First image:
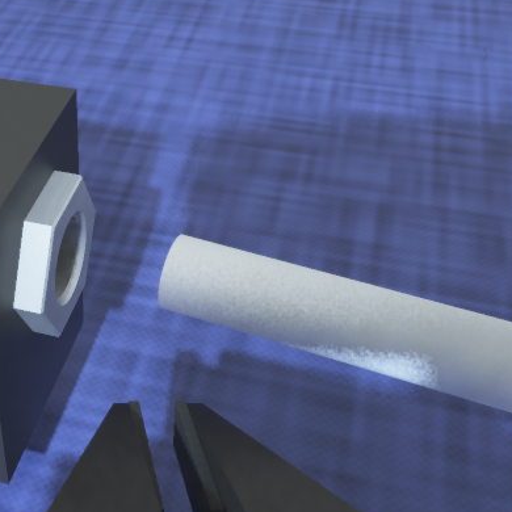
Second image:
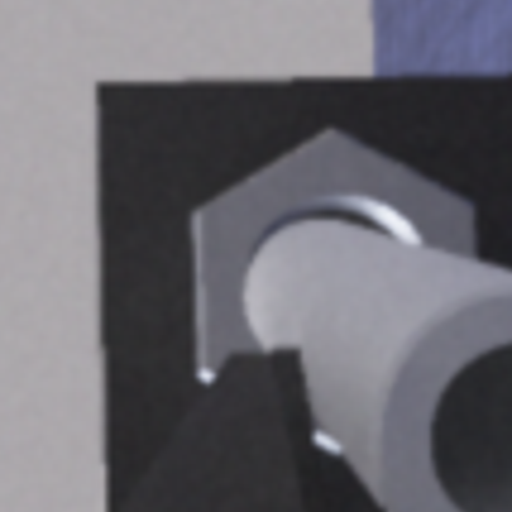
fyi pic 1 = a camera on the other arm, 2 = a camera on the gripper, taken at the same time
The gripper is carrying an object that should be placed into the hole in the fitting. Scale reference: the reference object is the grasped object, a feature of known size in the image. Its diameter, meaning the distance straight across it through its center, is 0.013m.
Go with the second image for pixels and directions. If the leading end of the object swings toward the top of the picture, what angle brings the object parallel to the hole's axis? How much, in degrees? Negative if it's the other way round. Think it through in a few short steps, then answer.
Leading end at (321, 295)
50 mm back along its center line: (385, 340)
If it were straight, that would be at (381, 245)
The difference has a component of 94.8 px toward the bottom of the picture
At about 15.58 px/mm, that's 94.8 / 15.58 = 6.1 mm
Its tail end leans asin(6.1 / 50) = 7° that way, so its leading end points toward the top of the picture
Final answer: -7
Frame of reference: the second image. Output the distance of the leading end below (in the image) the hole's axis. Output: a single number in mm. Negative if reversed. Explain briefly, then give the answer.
Leading end at (321, 295), hole at (339, 288)
Gap along the axis ≈ 19.0 mm
Pushed straight in, it lands at (305, 309)
Its miss has a component of 20.2 px toward the bottom of the picture
Scale that way ≈ 10.8 px/mm
Offset = 20.2 / 10.8 = 1.9 mm
Final answer: 1.9
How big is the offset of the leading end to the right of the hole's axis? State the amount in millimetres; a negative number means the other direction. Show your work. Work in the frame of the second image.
Leading end at (321, 295), hole at (339, 288)
Gap along the axis ≈ 19.0 mm
Pushed straight in, it lands at (305, 309)
Its miss has a component of 34.0 px to the left
Scale that way ≈ 10.76 px/mm
Offset = 34.0 / 10.76 = 3.2 mm
Final answer: -3.2
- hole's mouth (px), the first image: (71, 258)
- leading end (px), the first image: (172, 271)
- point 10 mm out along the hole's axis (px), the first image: (124, 268)
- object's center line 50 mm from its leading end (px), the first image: (483, 359)
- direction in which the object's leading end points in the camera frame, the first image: [-0.89, -0.27, 0.36]
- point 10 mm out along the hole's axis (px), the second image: (348, 281)
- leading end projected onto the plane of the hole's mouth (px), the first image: (67, 250)
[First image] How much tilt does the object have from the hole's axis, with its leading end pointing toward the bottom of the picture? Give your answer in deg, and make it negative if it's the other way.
-5
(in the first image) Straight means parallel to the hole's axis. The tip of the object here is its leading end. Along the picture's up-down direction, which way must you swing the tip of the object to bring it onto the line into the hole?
Downward
